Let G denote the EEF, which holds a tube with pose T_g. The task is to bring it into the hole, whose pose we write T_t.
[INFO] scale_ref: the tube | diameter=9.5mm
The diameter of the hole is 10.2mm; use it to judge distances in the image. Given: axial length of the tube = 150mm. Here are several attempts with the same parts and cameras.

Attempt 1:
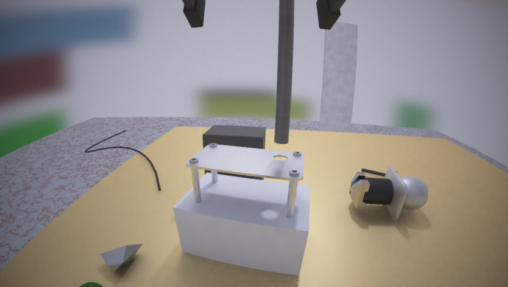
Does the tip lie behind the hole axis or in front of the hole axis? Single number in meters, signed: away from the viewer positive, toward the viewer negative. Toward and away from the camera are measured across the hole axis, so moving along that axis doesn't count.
0.000
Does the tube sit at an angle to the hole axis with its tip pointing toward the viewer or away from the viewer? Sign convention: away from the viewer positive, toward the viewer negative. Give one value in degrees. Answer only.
0
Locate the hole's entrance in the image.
[280, 157]

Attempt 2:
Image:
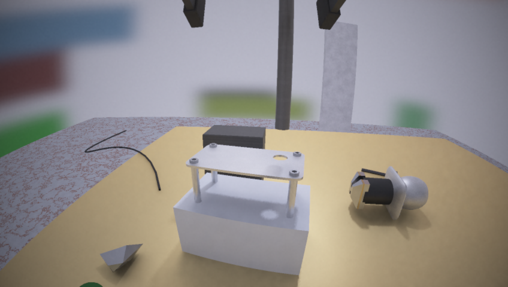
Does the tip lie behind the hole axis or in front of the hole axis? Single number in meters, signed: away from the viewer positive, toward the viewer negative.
0.000
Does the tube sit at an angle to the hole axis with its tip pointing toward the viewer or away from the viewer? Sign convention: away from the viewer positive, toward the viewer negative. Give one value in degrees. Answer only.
0
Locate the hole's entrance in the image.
[280, 157]

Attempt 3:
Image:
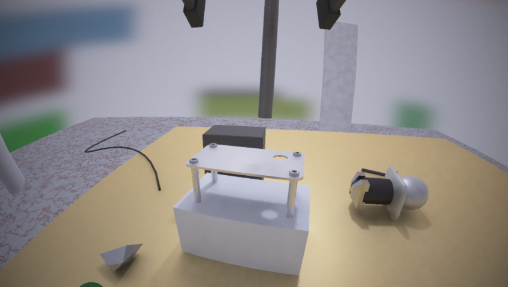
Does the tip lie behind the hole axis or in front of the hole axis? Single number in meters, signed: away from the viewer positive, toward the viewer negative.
0.005
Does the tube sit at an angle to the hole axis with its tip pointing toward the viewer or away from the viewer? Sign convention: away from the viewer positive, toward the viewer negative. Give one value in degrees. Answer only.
-1
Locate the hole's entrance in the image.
[280, 157]

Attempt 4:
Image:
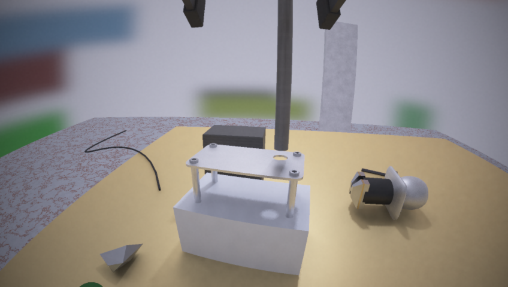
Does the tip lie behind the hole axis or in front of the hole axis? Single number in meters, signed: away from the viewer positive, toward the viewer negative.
-0.002
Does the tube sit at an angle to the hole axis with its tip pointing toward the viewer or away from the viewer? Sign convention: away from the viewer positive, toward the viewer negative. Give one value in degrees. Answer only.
-1
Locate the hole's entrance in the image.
[280, 157]

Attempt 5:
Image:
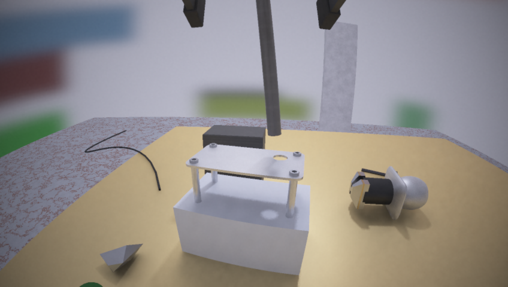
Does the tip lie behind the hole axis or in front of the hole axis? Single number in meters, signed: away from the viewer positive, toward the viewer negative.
0.007
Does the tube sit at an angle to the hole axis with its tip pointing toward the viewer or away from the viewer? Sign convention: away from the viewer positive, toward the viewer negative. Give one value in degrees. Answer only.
0
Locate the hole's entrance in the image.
[280, 157]

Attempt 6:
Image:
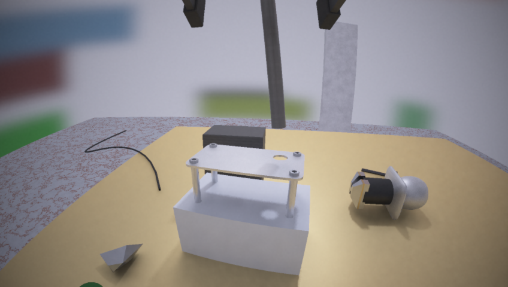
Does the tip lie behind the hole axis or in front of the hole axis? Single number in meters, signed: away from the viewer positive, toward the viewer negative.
0.002
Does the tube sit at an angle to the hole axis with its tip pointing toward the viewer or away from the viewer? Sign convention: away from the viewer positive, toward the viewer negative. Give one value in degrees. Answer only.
-1
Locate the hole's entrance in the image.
[280, 157]
